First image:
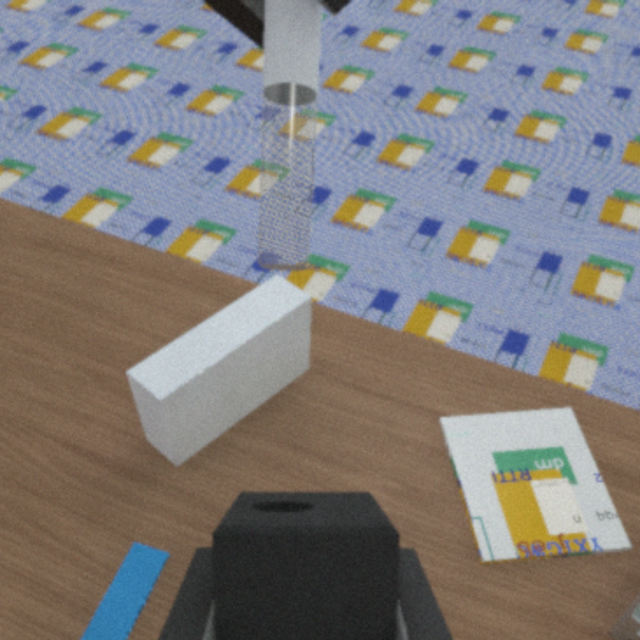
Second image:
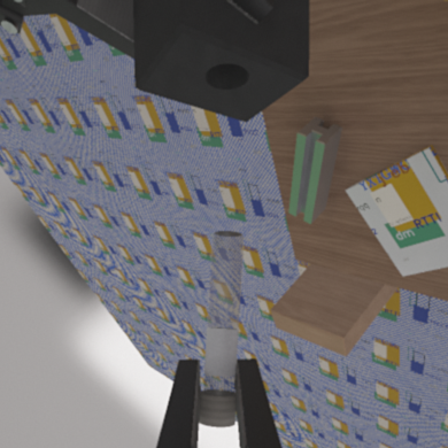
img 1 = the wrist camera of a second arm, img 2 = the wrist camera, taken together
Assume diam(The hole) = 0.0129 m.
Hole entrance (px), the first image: (282, 506)
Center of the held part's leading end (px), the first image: (283, 267)
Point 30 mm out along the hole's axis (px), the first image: (281, 352)
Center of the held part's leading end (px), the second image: (228, 233)
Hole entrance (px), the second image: (227, 77)
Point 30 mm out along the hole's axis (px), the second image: (227, 181)
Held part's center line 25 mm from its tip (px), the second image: (223, 316)
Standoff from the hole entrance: 45.5 mm
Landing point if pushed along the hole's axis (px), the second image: (227, 78)
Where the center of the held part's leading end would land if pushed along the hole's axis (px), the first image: (284, 506)

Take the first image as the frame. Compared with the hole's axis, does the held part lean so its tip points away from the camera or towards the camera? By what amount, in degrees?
3° away

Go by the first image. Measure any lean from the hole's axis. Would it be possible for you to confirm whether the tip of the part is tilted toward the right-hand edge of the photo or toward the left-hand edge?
It is tilted toward the left-hand edge.

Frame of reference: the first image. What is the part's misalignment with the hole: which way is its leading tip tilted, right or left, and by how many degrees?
Left, 3 degrees

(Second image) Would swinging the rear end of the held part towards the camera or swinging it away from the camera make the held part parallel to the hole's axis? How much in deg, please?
1° towards
